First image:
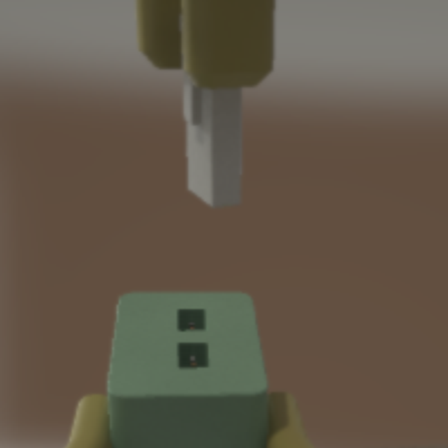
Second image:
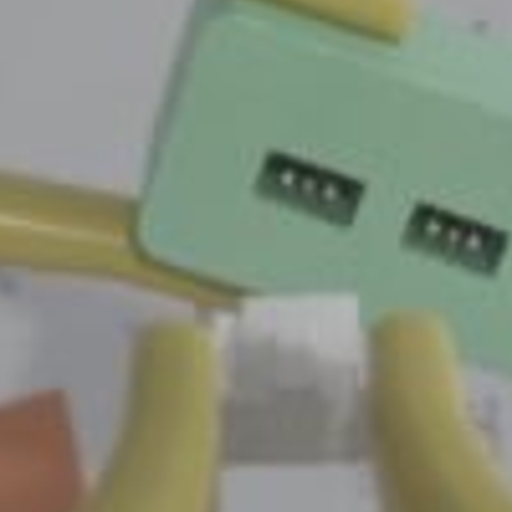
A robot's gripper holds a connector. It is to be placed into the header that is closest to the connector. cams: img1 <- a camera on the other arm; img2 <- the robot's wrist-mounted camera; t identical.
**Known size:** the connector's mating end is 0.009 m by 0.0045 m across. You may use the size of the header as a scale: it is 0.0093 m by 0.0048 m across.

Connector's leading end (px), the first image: (214, 197)
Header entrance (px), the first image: (193, 354)
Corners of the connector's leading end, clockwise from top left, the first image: (187, 189), (216, 186), (242, 205), (212, 208)
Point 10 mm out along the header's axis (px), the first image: (191, 293)
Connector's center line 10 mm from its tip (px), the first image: (213, 123)
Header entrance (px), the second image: (309, 190)
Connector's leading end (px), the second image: (299, 321)
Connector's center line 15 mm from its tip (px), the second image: (296, 391)
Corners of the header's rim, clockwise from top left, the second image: (268, 147), (367, 182), (349, 231), (251, 197)
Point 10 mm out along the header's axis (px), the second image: (311, 225)
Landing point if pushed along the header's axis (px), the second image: (296, 225)
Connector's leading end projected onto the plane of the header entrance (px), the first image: (215, 354)
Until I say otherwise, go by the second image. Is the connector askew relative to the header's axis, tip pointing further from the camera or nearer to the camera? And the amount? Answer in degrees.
Further, 1°
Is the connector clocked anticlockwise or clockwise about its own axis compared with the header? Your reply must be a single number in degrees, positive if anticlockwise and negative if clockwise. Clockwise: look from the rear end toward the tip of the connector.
21
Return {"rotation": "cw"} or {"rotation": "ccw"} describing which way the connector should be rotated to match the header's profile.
{"rotation": "cw"}
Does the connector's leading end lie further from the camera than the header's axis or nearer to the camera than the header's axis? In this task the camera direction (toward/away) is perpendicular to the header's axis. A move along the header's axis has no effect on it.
Further
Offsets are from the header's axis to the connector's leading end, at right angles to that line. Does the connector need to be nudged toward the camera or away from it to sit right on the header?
Toward it
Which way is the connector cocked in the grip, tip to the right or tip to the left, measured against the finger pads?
Right
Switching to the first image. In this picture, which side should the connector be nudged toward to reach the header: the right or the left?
It should be nudged toward the left.
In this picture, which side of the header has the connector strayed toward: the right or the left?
It has strayed toward the right.
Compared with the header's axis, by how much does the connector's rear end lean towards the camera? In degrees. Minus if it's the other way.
2
